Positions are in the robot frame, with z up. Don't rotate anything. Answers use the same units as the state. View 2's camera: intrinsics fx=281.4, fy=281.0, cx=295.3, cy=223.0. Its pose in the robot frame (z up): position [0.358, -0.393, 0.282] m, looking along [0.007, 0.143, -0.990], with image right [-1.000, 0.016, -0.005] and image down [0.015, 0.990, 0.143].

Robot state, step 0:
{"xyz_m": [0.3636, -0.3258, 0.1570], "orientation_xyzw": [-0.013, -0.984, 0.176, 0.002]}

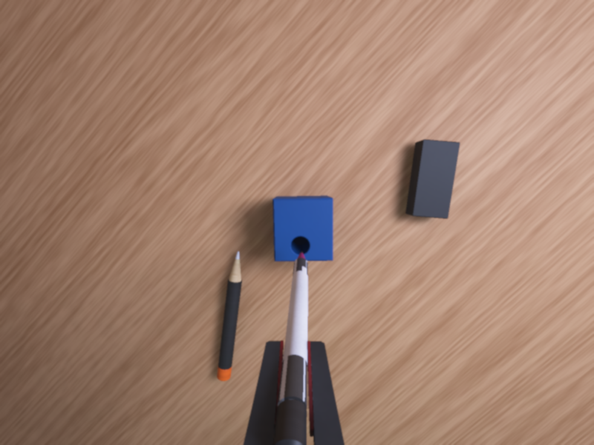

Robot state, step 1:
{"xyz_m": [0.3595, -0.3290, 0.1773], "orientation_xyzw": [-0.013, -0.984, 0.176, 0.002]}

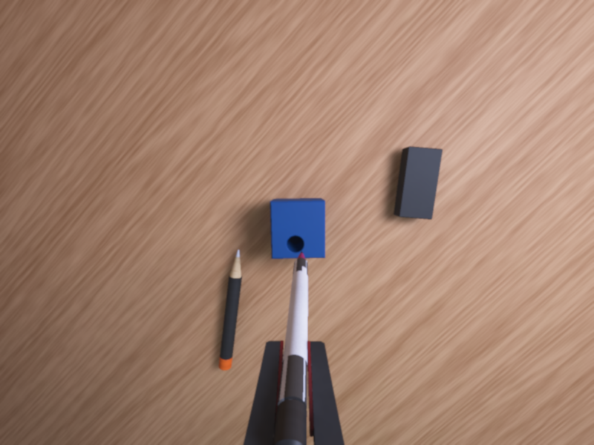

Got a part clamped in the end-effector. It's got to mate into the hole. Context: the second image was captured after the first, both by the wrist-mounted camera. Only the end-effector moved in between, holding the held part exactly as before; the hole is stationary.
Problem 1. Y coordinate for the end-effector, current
-0.3290
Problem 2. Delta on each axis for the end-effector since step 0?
[-0.0041, -0.0032, 0.0203]
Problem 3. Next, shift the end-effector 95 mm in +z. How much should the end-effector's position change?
[0.0000, 0.0000, 0.0950]
